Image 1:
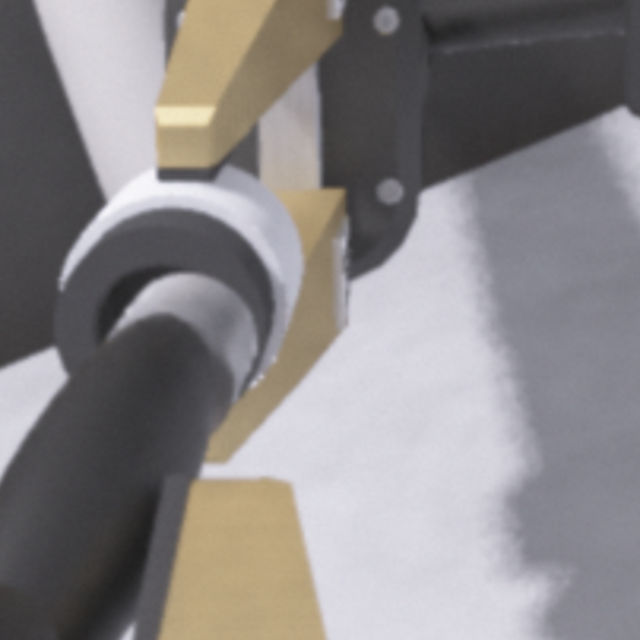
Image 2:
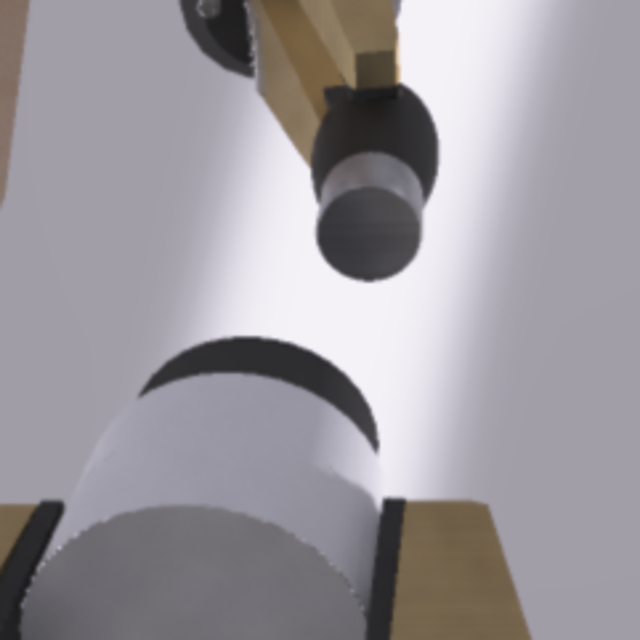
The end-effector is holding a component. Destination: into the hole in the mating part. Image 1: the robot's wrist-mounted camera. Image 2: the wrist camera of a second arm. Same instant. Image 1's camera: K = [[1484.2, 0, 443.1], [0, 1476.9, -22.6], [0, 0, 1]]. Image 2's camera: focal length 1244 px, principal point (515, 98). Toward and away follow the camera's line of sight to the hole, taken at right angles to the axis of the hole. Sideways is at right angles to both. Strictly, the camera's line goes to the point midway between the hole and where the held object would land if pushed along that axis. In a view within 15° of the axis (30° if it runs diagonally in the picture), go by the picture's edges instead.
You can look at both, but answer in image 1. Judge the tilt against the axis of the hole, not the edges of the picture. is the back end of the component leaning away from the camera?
yes

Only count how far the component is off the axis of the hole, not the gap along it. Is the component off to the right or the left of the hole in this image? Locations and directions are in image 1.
The right

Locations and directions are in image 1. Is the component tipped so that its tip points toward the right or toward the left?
Its tip points toward the right.

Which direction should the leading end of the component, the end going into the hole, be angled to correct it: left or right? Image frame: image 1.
left

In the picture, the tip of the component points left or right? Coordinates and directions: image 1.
right

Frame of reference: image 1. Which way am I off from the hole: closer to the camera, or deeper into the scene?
Closer to the camera.

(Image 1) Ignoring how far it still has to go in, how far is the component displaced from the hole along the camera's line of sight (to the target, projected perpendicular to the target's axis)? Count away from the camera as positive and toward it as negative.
-11.6 mm
